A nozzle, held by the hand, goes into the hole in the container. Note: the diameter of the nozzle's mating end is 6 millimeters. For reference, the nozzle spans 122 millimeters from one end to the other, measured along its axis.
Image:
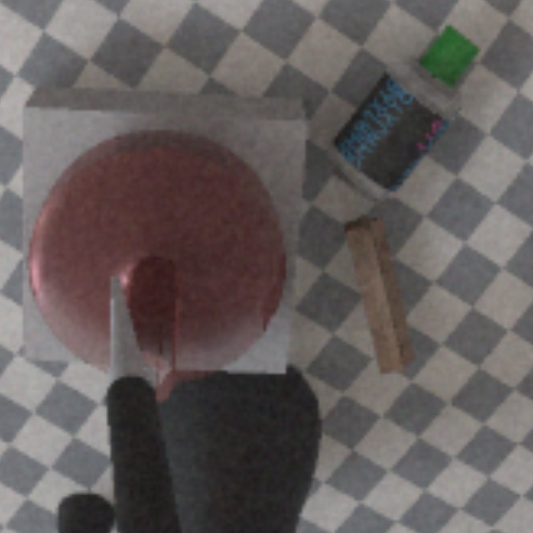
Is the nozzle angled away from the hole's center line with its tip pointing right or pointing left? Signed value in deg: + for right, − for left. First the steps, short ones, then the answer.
Tip at (115, 278)
50 mm back along its center line: (132, 406)
If it were straight, that would be at (83, 425)
The difference has a component of 44.5 px right
At about 7.33 px/mm, that's 44.5 / 7.33 = 6.1 mm
Its rear end leans asin(6.1 / 50) = 7° that way, so its tip points left
Answer: -7
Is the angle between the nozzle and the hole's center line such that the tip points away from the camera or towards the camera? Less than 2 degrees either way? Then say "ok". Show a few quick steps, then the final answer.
If it were straight, the nozzle would be seen about 25° from end-on
It's seen about 21° from end-on
Its rear end leans 25 - 21 = 4° towards the camera, so its tip points away from the camera
Answer: Away
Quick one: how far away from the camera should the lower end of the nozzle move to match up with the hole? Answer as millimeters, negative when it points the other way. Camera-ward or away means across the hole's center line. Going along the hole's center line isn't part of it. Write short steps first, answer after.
Tip at (115, 278), hole at (142, 379)
Gap along the axis ≈ 9.3 mm
Pushed straight in, it lands at (119, 258)
Its miss has a component of 115.7 px towards the camera
Scale that way ≈ 4.67 px/mm
Offset = 115.7 / 4.67 = 24.8 mm
Answer: 24.8
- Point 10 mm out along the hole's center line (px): (138, 405)
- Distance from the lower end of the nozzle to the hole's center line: 26.0 mm
